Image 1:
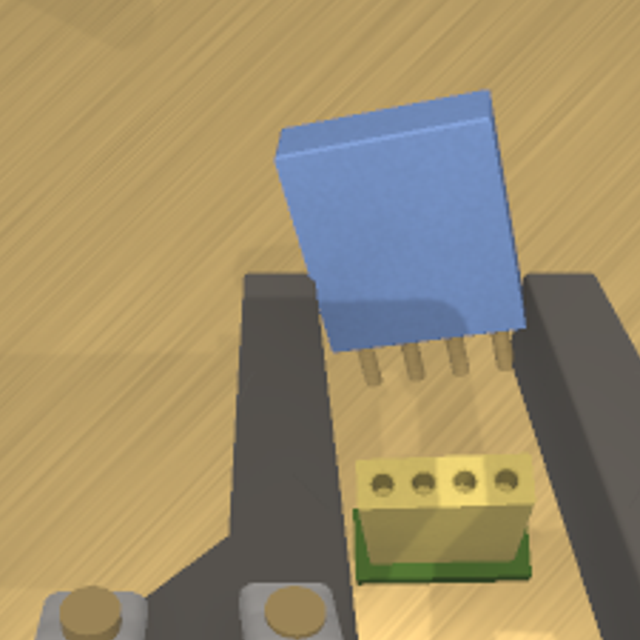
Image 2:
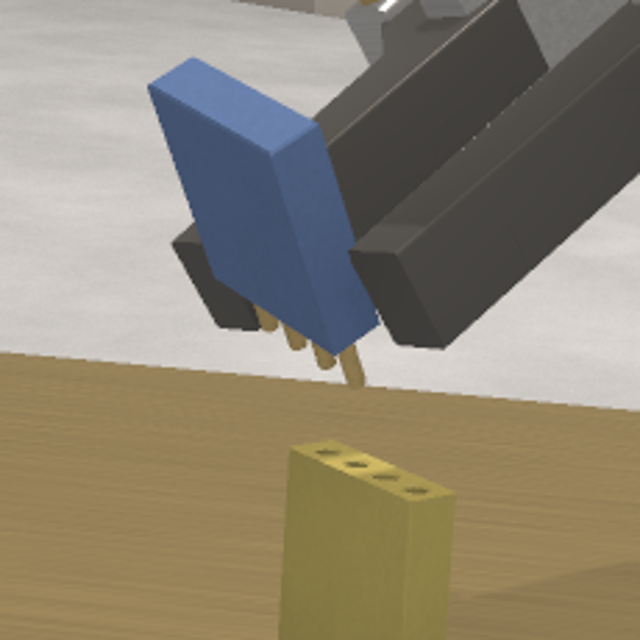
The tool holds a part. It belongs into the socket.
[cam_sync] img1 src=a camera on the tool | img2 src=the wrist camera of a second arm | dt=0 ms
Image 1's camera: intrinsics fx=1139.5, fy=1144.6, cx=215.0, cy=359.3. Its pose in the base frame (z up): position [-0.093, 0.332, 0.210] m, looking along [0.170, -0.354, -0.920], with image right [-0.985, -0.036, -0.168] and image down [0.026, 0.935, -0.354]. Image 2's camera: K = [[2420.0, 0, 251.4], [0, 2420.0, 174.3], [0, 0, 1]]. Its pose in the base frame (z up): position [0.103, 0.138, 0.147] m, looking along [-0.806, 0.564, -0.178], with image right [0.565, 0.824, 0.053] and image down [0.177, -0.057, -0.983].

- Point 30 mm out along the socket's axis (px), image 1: (448, 404)
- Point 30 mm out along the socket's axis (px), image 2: (388, 199)
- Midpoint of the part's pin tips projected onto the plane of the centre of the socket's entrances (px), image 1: (437, 411)
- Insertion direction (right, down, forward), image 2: [-0.05, 0.98, 0.18]
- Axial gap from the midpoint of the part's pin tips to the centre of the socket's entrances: 14.0 mm
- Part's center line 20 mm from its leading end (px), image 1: (405, 231)
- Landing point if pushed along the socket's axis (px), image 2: (305, 481)
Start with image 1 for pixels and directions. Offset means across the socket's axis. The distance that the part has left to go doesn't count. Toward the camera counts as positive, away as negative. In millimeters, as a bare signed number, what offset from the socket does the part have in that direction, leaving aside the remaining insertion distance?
-9.0
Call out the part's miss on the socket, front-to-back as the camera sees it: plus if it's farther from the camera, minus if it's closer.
+9.0 mm
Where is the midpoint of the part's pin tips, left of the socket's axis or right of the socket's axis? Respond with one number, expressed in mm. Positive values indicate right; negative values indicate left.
-1.2
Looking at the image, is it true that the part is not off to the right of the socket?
Yes
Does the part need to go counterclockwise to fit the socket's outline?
Yes
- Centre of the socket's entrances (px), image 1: (444, 481)
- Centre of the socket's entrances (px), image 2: (370, 469)
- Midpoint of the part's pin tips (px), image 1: (439, 373)
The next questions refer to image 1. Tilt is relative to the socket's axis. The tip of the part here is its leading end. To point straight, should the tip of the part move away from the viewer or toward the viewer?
away
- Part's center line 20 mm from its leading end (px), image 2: (264, 206)
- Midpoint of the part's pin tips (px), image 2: (313, 353)
